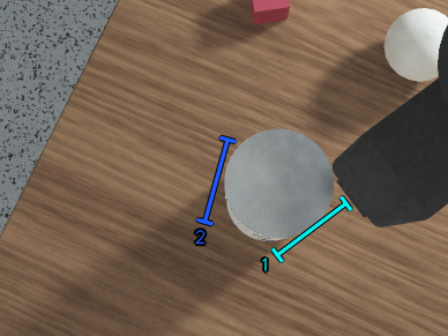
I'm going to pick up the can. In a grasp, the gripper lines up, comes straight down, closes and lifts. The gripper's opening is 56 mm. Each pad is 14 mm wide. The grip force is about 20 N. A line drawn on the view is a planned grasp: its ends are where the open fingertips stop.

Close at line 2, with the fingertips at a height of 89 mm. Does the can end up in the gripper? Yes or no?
No
